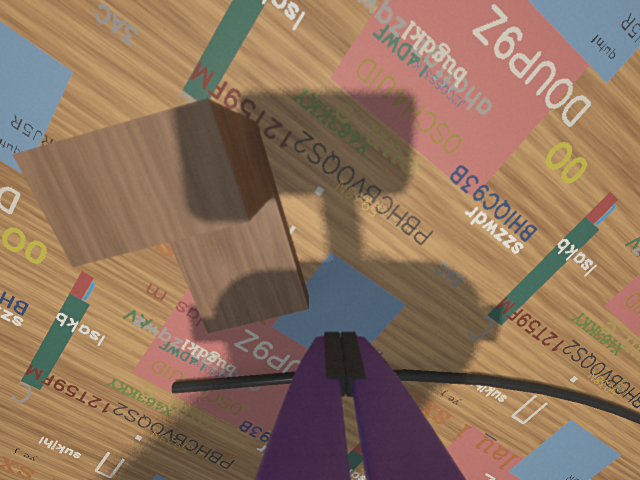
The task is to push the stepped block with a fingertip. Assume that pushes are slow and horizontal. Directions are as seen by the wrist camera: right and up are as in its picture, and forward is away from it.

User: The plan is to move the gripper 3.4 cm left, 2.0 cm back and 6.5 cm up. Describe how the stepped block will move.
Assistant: It slides, and turns counterclockwise by about 20° (seen from above).

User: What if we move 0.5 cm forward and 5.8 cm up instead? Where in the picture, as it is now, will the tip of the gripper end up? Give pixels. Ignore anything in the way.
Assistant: (338, 191)

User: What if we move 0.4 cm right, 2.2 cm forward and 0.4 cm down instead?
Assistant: (345, 333)
